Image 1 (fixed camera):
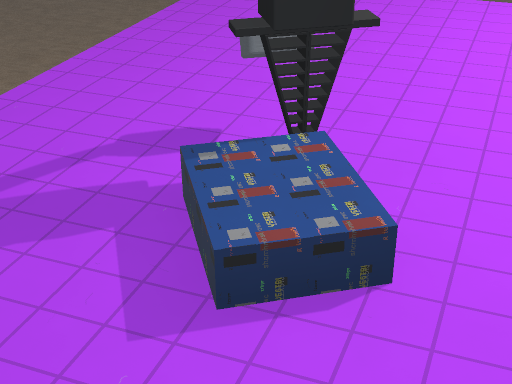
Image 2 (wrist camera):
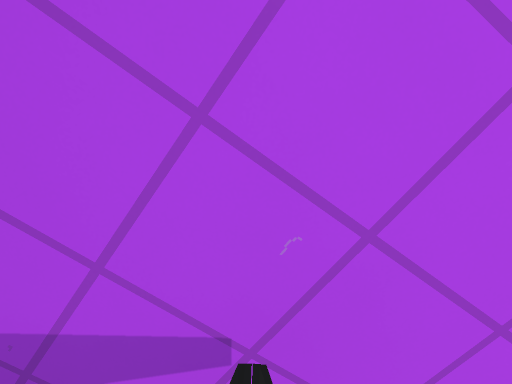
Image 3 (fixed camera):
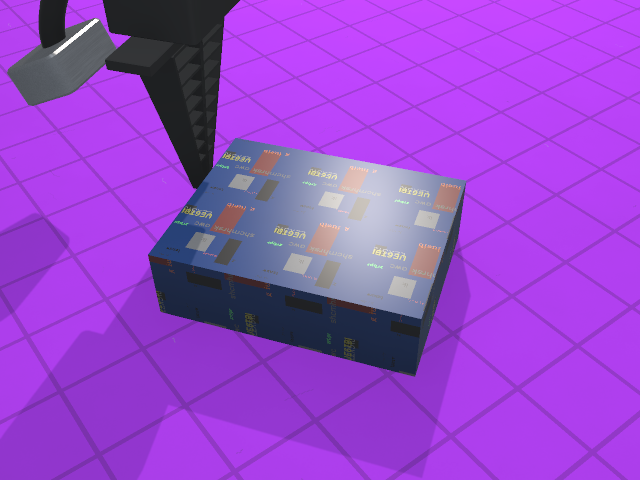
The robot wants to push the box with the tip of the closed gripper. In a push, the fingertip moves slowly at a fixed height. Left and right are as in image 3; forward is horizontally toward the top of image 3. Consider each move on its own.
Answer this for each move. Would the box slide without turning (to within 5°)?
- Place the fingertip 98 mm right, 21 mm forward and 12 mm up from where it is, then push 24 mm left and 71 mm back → Yes.
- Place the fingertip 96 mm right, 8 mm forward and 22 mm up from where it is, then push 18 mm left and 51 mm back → Yes.
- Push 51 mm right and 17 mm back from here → No.
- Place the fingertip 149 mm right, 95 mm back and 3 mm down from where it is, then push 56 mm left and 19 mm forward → Yes.
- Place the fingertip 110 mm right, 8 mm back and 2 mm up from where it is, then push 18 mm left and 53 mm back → No.
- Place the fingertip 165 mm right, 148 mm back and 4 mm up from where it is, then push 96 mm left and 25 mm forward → No.
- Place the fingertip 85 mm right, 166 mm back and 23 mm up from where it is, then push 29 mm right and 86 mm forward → No.
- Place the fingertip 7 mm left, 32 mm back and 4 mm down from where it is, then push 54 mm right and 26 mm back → Yes.
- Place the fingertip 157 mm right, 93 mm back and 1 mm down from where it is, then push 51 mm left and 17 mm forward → Yes.
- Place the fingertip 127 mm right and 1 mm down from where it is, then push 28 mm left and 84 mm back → No.
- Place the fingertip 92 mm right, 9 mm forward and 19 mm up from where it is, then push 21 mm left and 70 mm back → Yes.
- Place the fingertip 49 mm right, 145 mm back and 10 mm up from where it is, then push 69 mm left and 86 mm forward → No.
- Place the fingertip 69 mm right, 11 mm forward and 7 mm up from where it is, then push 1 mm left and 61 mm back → Yes.
